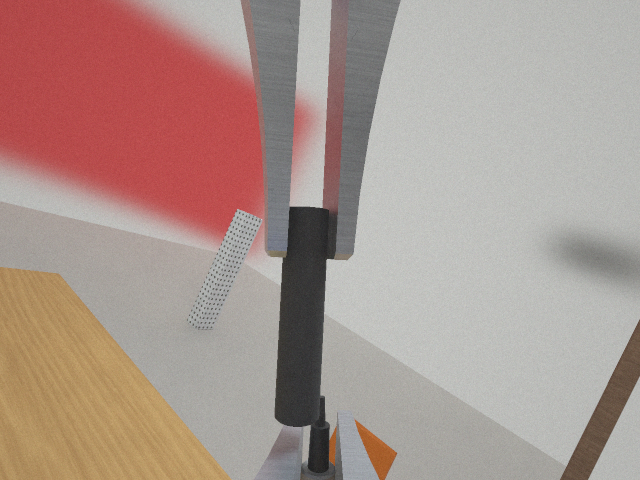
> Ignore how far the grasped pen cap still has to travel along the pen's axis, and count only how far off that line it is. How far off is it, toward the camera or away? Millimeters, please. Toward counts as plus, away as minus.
+17 mm
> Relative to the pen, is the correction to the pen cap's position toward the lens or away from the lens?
Away from the lens
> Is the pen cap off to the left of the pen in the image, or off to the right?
It's off to the left.
